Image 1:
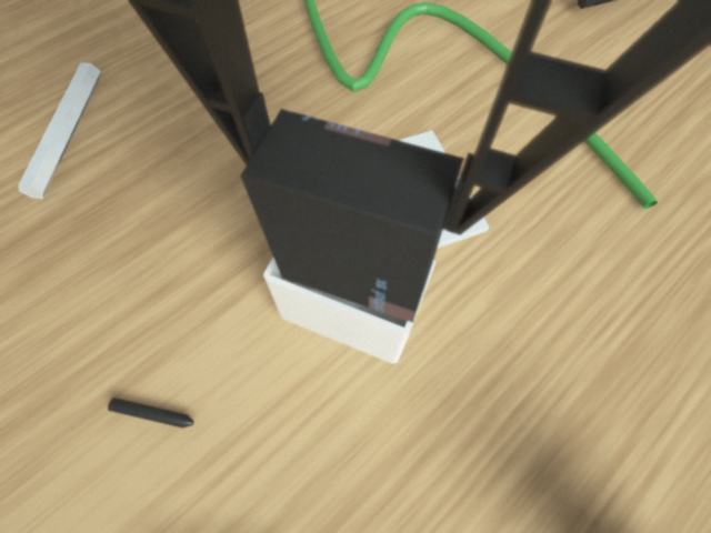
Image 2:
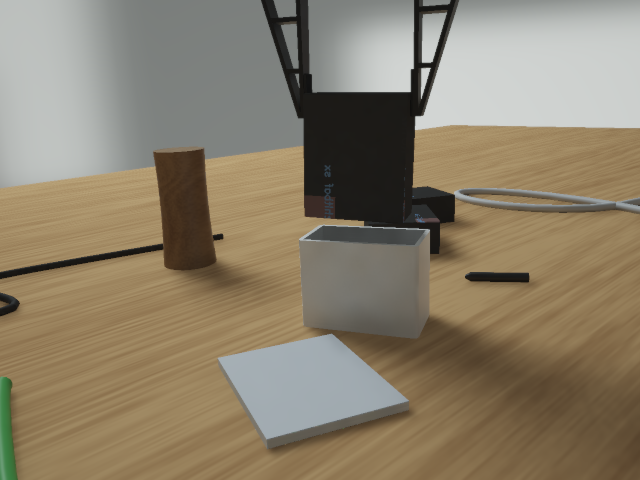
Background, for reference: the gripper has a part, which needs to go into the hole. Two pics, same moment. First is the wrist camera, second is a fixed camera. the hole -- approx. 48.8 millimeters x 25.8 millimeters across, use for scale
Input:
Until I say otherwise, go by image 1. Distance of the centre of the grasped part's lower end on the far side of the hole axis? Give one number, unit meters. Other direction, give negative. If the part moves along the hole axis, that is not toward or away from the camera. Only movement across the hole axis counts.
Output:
-0.005
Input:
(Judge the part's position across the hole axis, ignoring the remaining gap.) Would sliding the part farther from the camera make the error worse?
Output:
No
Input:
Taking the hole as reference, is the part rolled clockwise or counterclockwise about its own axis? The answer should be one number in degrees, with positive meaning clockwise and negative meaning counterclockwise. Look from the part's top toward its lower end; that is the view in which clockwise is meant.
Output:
-2
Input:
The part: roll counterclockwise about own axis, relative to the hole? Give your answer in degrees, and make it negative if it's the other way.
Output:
2
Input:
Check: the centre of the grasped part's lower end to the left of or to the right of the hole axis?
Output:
right
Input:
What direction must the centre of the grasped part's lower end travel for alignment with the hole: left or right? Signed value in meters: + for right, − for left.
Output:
-0.002
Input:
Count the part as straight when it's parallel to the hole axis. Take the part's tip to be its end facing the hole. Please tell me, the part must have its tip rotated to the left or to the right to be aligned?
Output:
To the left.
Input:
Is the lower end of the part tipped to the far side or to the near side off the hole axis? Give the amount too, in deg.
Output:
1° to the near side
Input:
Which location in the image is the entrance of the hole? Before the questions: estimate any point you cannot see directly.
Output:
(350, 268)
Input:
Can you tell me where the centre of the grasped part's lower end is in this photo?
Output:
(357, 272)
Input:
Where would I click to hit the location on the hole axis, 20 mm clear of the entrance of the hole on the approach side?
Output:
(350, 240)
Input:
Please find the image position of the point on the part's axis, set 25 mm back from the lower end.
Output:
(355, 232)
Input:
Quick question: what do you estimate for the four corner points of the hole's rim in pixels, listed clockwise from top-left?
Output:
(302, 215), (429, 261), (404, 328), (269, 274)
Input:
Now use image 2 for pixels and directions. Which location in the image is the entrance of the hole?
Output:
(365, 234)
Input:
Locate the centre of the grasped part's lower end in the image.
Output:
(358, 215)
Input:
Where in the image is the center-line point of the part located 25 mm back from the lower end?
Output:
(359, 159)
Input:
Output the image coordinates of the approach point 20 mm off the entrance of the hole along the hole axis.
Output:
(364, 189)
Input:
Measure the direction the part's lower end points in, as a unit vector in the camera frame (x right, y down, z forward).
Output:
[0.01, 0.96, 0.28]
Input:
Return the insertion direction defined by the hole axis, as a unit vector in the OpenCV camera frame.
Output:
[0.05, 0.96, 0.27]
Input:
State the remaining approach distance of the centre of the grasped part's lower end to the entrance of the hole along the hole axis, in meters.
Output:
0.008 m
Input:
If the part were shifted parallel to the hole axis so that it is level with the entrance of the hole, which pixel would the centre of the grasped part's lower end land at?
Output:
(358, 232)
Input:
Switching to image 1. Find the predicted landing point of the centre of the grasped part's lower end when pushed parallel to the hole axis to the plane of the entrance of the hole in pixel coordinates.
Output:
(356, 281)
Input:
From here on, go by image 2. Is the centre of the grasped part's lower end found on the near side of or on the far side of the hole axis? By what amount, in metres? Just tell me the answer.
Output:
0.005 m to the far side
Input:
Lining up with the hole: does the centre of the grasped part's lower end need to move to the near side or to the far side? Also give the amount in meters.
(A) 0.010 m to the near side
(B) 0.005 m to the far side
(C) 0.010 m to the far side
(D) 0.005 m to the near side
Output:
D
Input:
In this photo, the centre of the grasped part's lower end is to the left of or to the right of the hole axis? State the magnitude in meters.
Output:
0.003 m left
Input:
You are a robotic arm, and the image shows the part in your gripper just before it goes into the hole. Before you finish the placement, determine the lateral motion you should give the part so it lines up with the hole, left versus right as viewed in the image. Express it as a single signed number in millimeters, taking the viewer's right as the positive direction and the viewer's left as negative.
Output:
+3 mm
